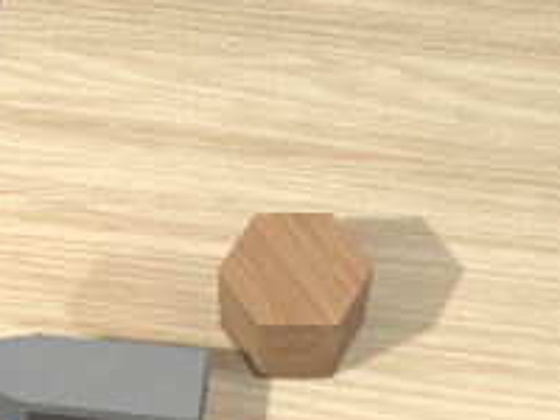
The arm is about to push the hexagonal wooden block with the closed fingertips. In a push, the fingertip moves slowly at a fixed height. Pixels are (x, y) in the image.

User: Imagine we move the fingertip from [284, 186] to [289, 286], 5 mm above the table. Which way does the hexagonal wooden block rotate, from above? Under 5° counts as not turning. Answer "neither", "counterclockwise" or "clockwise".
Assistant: neither
